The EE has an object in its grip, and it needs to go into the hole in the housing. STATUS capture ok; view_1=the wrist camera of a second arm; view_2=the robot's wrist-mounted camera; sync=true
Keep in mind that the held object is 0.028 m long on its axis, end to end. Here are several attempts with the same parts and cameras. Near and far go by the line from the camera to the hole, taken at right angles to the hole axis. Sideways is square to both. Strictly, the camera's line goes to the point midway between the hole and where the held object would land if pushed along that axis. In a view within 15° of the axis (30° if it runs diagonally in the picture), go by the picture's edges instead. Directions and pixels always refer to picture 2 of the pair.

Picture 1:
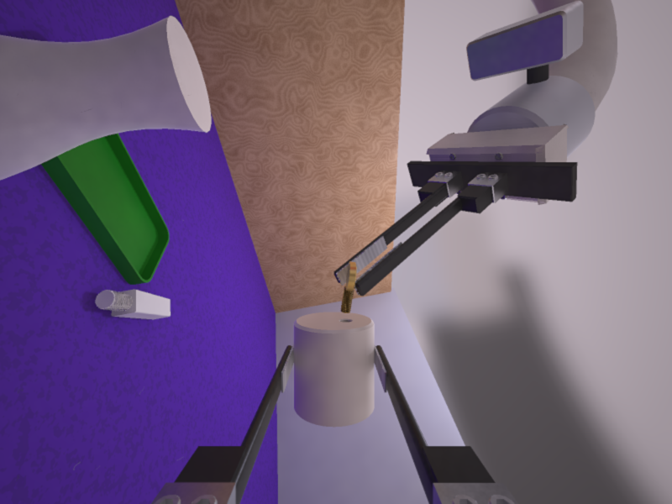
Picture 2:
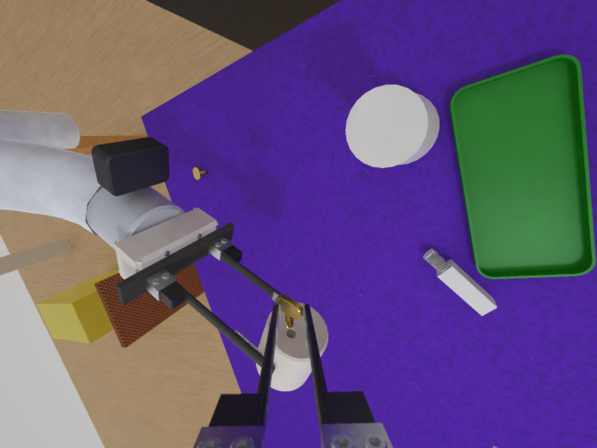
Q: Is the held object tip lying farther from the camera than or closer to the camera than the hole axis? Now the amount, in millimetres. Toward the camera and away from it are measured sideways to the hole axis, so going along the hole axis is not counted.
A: farther, 1 mm
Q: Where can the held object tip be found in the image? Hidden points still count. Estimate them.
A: (289, 324)
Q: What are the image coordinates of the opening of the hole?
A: (291, 333)

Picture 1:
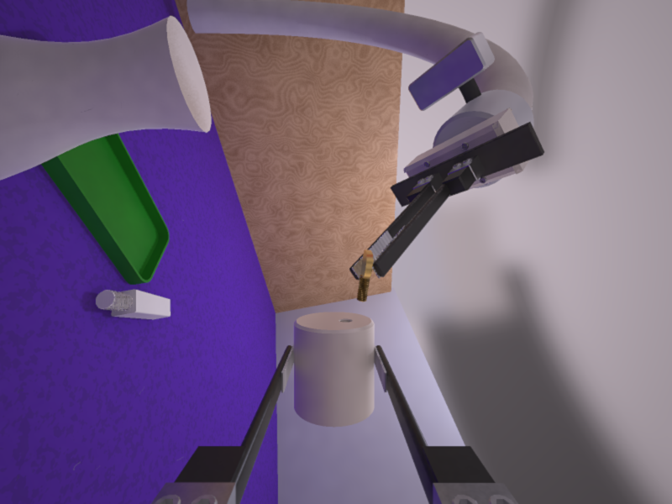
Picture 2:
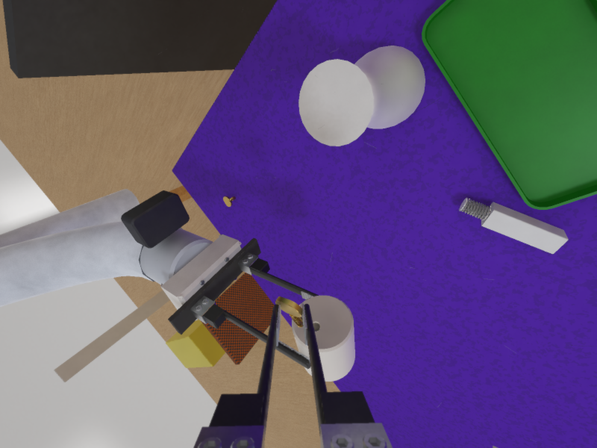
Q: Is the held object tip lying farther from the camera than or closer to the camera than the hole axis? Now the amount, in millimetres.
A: closer, 3 mm
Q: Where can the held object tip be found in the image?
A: (301, 323)
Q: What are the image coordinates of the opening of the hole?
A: (315, 326)

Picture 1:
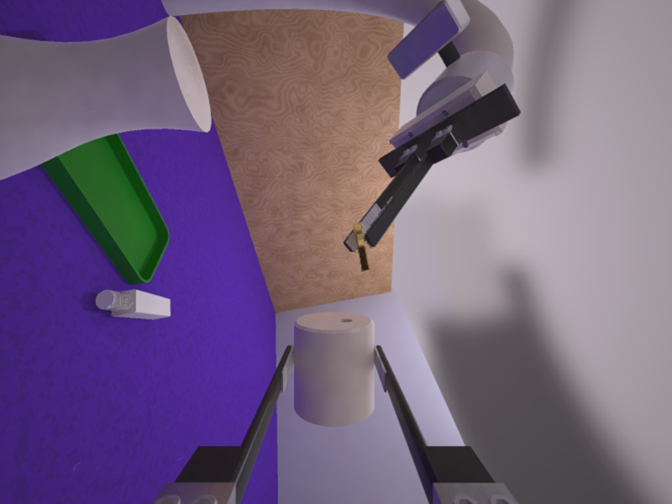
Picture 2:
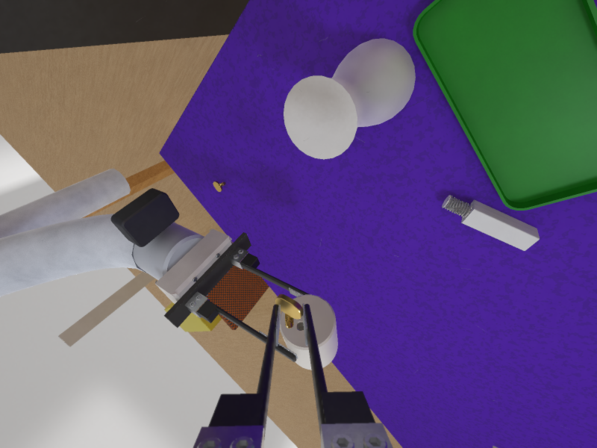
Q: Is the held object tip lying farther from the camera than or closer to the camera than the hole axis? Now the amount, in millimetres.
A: closer, 10 mm
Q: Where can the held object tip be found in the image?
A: (289, 324)
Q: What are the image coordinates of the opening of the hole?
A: (300, 325)

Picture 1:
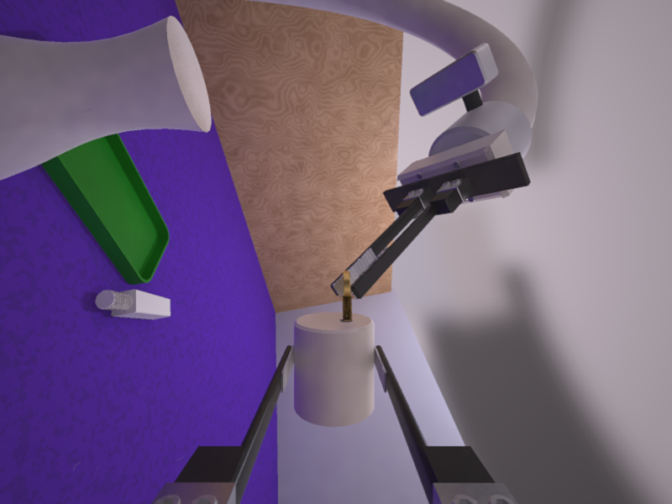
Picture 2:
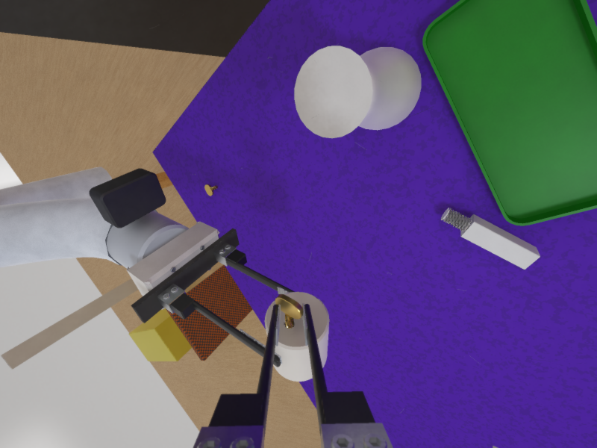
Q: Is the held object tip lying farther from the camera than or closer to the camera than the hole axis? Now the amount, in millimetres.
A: closer, 1 mm
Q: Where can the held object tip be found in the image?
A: (289, 324)
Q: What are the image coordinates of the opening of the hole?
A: (289, 323)

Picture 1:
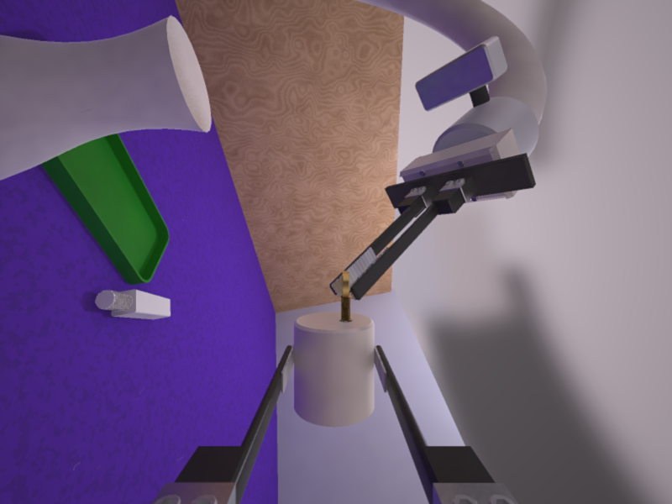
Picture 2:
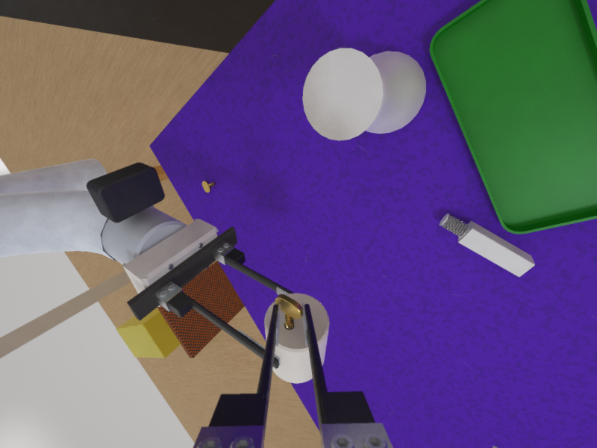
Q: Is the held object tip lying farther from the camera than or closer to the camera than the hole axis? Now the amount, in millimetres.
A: 0 mm
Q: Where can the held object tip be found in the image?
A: (289, 324)
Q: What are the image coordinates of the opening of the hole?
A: (289, 324)

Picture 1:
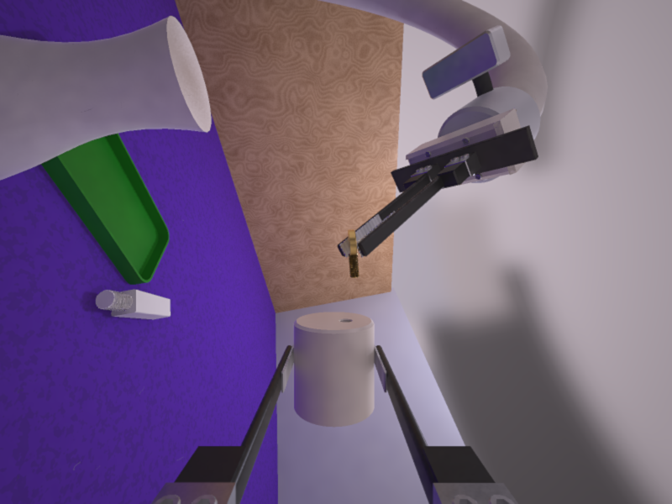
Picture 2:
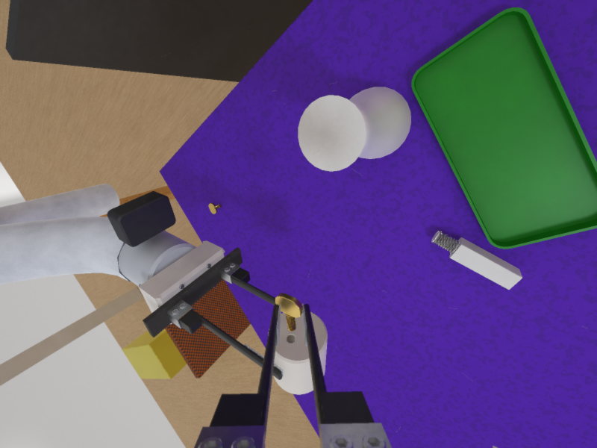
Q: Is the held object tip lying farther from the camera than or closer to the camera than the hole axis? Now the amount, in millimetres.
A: closer, 8 mm
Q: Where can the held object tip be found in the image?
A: (291, 328)
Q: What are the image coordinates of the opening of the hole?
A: (290, 338)
